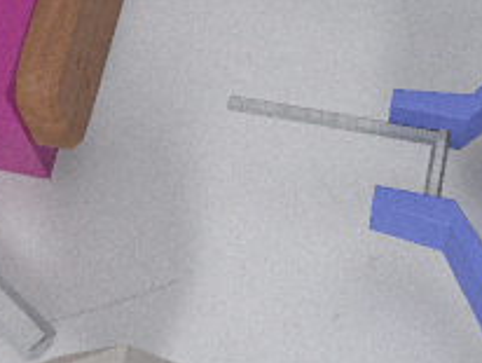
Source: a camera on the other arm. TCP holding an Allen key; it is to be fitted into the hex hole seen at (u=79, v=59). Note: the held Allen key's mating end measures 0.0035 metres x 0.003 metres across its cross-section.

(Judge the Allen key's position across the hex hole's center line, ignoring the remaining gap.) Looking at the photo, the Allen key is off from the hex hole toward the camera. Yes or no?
No
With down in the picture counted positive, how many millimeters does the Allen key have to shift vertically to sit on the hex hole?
-3.3 mm
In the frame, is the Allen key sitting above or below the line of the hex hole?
Below
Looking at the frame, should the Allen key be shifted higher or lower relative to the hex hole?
Higher
